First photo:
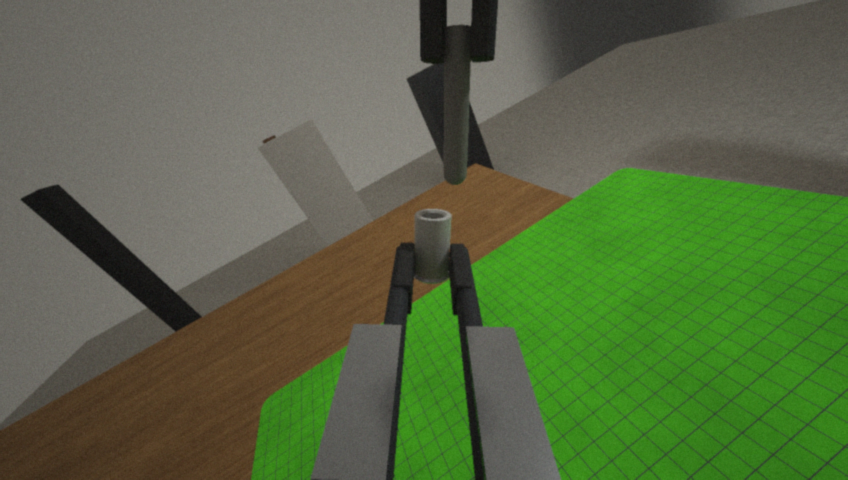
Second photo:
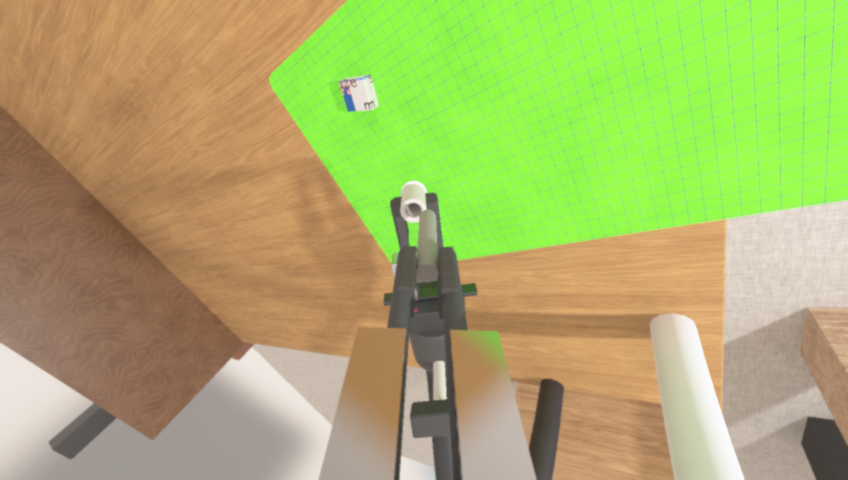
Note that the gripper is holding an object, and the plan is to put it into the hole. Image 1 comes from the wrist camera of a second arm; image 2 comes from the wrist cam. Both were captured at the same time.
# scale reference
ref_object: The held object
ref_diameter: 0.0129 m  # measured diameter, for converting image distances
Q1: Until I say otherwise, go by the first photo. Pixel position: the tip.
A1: (454, 184)
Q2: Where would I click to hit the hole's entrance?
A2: (433, 214)
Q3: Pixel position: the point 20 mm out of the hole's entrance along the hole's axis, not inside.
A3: (434, 179)
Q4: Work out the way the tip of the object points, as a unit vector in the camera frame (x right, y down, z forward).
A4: [0.02, 0.91, 0.41]
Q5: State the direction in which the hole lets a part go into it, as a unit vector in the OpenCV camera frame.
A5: [-0.02, 0.92, 0.39]
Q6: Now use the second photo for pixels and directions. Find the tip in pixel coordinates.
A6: (427, 214)
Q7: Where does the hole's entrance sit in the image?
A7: (413, 211)
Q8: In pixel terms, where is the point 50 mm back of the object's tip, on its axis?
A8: (427, 249)
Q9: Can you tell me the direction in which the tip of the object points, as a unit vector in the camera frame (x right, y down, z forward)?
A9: [0.01, -0.52, 0.85]
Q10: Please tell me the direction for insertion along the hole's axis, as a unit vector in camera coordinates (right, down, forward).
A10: [-0.02, -0.50, 0.87]
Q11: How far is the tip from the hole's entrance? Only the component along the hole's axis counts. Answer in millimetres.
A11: 16.7 mm
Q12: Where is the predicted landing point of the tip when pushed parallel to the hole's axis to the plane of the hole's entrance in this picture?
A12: (427, 205)
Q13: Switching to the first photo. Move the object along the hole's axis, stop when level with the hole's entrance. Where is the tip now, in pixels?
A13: (453, 212)
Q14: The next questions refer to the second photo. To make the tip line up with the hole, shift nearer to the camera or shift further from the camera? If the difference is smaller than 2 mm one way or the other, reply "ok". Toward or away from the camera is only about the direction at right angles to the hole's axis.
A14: Further
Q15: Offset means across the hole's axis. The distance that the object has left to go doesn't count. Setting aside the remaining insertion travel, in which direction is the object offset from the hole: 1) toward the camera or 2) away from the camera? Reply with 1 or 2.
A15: 1
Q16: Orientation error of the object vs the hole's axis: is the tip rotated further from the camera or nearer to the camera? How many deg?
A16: Nearer, 1°
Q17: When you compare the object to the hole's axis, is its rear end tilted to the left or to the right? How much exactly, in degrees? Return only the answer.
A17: Left, 2°
